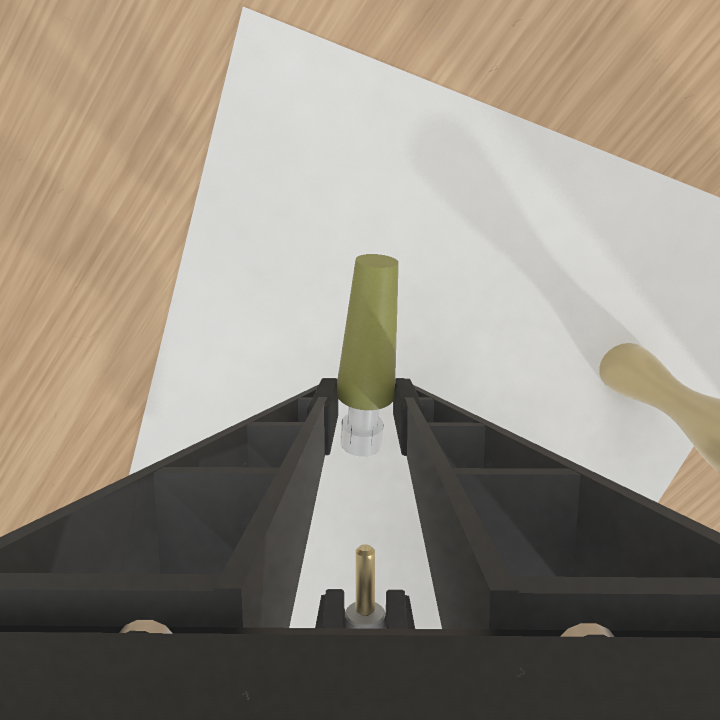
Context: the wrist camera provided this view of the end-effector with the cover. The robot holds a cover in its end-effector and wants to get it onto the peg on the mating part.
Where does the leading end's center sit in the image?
[360, 443]
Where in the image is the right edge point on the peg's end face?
[371, 547]
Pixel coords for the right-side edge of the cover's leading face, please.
[381, 444]
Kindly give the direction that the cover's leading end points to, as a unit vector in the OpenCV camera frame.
[-0.07, 0.87, 0.49]
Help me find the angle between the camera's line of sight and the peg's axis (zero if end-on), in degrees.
60
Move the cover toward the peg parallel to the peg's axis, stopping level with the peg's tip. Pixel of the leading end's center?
[360, 540]
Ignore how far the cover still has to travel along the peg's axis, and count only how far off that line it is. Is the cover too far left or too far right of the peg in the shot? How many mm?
Left, 1.6 mm
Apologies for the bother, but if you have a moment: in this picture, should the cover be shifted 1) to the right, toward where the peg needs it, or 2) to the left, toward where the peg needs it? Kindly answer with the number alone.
1
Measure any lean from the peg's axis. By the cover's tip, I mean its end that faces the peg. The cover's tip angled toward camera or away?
away
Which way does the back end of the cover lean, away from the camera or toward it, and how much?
Toward the camera, 21 degrees.
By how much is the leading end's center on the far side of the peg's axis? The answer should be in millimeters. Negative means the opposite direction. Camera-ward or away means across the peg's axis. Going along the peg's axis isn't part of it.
5.1
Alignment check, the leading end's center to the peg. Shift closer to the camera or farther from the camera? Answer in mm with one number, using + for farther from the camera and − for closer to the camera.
-5.1
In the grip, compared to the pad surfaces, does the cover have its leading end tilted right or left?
left
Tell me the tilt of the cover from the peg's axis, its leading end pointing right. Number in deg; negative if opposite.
-4
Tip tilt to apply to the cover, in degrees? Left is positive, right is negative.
-4°
